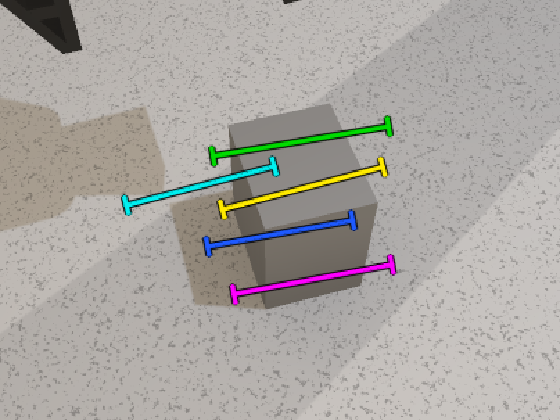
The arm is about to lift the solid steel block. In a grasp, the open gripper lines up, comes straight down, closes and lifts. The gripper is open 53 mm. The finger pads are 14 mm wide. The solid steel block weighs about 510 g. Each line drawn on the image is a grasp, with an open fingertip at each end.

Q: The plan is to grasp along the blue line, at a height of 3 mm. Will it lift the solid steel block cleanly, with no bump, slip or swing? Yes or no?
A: Yes
